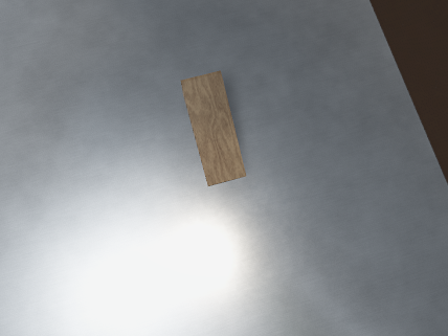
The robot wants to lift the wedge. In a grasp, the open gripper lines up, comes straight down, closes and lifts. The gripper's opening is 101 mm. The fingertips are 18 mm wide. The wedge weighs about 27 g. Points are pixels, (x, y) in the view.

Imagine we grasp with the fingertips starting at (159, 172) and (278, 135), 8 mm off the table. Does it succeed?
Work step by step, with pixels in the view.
Way in: clear.
The fingers overlap it by 6 mm from their tips.
Width at the pads: 32 mm
Once gripped, the pads press on it about 5° from head-on.
Weight: about 27 g
Center of mass: (210, 118), 29 mm horizontally from the middle of where it's gripped
The pads can hold that.
Answer: Yes
